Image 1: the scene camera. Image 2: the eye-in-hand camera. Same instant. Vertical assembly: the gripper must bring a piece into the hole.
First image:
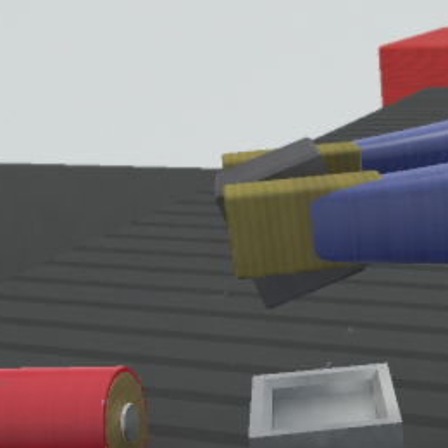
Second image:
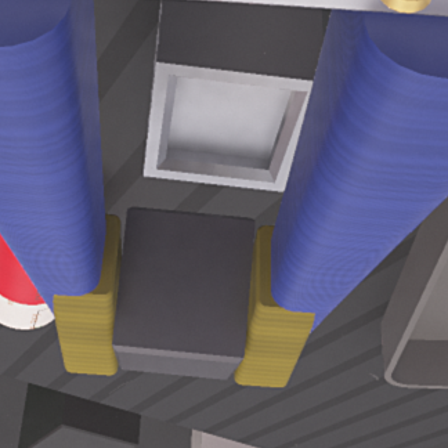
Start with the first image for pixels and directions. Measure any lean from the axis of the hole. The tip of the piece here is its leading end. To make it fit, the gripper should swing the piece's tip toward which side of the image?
Left
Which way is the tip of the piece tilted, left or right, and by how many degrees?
Right, 17 degrees
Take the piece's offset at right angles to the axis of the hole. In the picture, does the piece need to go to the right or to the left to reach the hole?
It needs to go to the left.
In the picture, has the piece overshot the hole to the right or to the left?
It has overshot to the right.
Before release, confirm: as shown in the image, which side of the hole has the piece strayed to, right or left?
Right
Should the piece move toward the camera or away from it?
toward
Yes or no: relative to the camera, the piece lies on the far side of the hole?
Yes
